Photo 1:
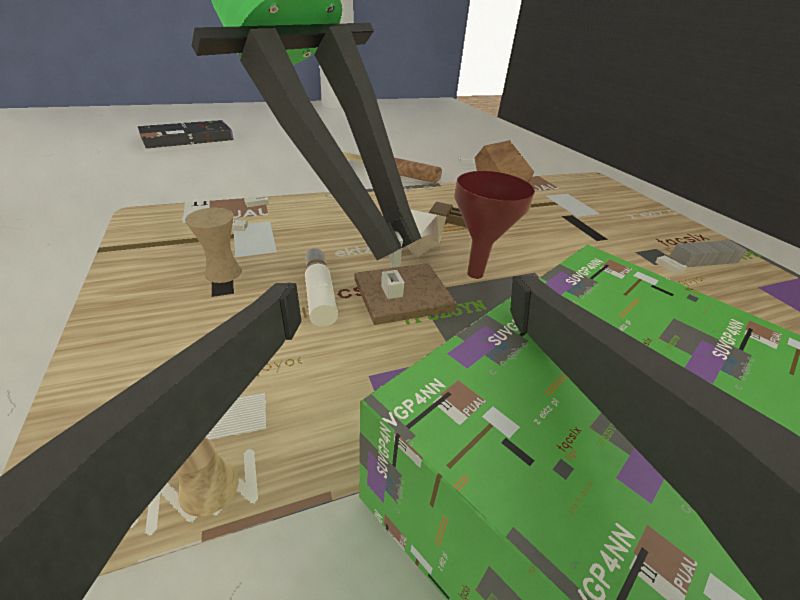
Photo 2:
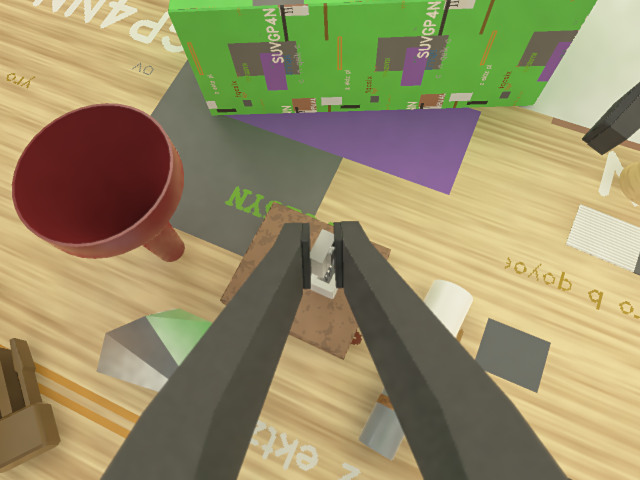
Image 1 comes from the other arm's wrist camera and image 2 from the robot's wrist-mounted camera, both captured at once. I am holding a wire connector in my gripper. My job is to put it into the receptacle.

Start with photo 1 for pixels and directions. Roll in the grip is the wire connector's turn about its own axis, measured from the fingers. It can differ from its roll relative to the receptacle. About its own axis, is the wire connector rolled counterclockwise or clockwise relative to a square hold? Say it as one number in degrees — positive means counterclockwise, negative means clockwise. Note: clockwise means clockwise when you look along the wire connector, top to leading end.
-28
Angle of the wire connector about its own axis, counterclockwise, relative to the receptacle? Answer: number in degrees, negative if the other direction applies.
-1
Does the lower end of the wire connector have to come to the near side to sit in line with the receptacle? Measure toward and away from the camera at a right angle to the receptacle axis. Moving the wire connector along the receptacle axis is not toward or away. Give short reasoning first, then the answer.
Photo 1: leading end at (394, 262), receptacle at (392, 277)
Photo 2: leading end at (322, 265), receptacle at (328, 269)
Let g be the gap along the axis, d the offset away from photo 1's camera, and s the offset to the right in photo 1
s ≈ 0.3 mm
In photo 1 it looks 8.9 mm out along the axis: 0.82 g + 0.57 d = 8.9
In photo 2 it looks 1.9 mm out along the axis: 0.3 g - 0.61 d + 0.73 s = 1.9
Solving: g = 9.5 mm, d = 1.9 mm
Final answer: Yes
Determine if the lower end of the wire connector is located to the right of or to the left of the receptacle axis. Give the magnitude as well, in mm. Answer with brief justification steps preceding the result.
Leading end at (394, 262), receptacle at (392, 277)
Gap along the axis ≈ 9.4 mm
Pushed straight in, it lands at (393, 275)
Its miss has a component of 0.5 px right
Scale that way ≈ 1.64 px/mm
Offset = 0.5 / 1.64 = 0.3 mm
Final answer: 0.3 mm right
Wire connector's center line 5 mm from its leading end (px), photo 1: (394, 255)
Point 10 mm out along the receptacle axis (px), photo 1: (393, 263)
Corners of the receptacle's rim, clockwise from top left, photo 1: (386, 273), (394, 272), (399, 281), (391, 282)
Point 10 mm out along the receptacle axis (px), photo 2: (327, 261)
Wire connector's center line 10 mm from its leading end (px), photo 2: (322, 255)
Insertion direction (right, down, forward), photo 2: [0.05, 0.35, 0.93]
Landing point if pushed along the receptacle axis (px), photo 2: (323, 273)
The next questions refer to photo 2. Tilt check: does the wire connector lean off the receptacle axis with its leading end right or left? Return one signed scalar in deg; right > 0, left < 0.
-2
